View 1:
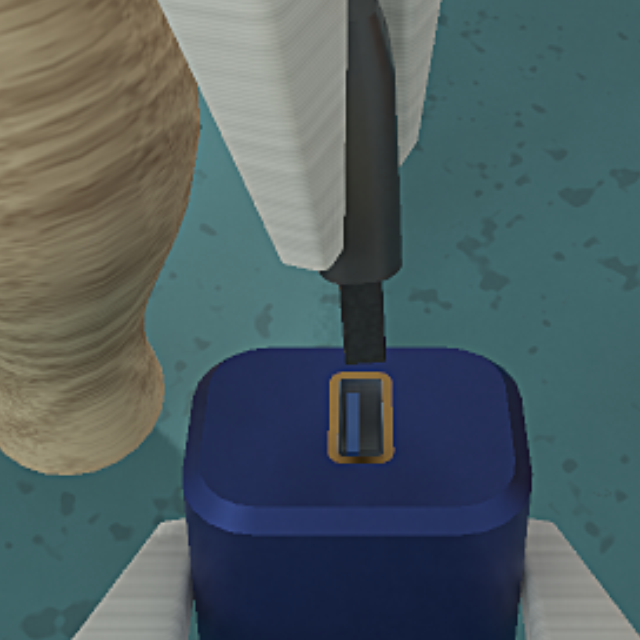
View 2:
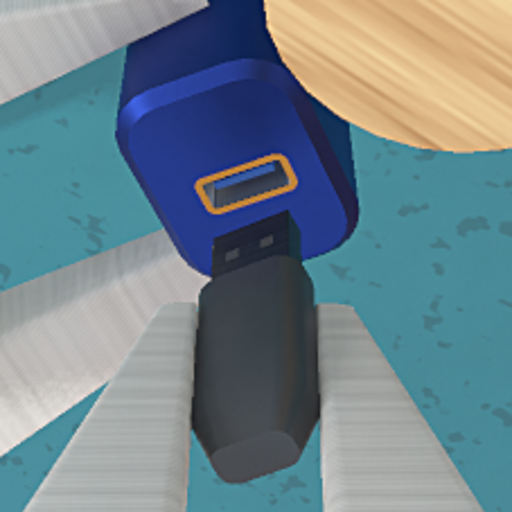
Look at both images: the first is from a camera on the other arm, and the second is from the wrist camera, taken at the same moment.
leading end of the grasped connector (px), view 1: (362, 328)
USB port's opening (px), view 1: (360, 416)
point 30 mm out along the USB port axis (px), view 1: (361, 205)
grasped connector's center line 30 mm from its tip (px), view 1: (347, 97)
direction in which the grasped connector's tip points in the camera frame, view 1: [0.05, 0.82, 0.57]
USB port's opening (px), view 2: (246, 184)
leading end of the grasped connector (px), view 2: (256, 234)
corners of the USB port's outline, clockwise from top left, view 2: (200, 184), (278, 158), (291, 183), (214, 209)
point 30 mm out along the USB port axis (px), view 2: (246, 328)
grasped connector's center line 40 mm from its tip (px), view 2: (255, 450)
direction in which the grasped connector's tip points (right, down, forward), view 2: [0.01, -0.45, 0.90]
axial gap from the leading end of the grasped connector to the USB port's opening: 1.2 cm
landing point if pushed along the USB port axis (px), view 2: (255, 182)
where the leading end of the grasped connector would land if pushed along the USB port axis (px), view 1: (362, 407)
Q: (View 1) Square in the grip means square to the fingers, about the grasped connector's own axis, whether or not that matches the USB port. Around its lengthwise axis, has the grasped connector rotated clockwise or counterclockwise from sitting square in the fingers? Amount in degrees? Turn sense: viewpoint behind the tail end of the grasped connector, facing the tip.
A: counterclockwise, 26°
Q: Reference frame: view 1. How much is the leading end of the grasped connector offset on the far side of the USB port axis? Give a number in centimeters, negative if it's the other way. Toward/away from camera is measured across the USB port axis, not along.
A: 0.2
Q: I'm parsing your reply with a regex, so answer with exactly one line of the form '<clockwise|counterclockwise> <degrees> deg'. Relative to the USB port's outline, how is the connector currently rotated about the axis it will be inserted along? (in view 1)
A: counterclockwise 3 deg
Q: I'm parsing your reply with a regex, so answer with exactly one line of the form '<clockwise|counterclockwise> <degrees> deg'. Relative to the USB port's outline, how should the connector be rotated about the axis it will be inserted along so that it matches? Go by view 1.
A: clockwise 3 deg
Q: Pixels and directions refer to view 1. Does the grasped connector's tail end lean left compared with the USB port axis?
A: yes
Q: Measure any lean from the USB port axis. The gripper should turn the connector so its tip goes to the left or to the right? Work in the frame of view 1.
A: So the tip goes to the left.
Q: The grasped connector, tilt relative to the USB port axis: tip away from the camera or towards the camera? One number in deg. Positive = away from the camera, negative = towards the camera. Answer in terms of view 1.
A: 0
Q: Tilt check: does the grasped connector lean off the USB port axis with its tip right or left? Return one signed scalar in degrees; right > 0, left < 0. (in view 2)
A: 1
